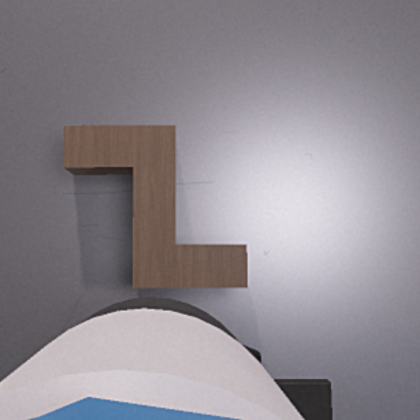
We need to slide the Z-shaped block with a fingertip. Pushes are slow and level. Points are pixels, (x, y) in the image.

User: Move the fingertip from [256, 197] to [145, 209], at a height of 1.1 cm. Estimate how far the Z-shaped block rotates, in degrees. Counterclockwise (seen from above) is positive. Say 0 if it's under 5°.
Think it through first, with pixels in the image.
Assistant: In the image, it goes mostly left.
The center of mass is at [155, 207].
The push's line passes through the center of mass.
Pushing left, through the center of mass, slides it with almost no turn.
Answer: 0
